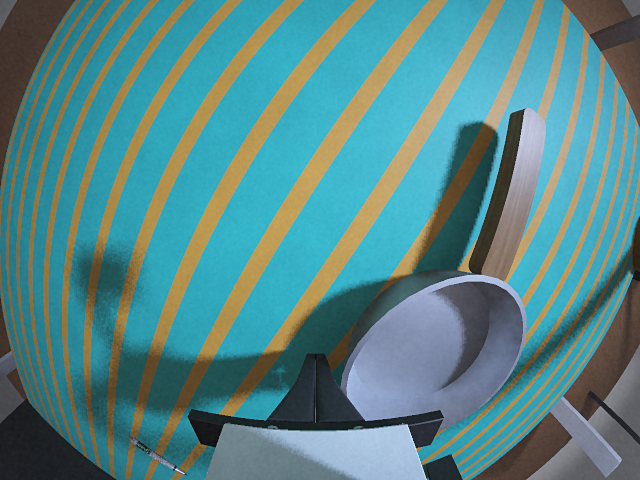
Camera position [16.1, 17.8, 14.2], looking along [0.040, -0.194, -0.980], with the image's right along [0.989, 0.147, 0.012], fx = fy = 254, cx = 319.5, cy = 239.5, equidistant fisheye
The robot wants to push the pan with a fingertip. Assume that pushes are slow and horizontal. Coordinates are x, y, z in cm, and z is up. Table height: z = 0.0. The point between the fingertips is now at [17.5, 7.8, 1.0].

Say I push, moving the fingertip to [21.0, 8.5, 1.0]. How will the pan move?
It slides along with almost no turn.
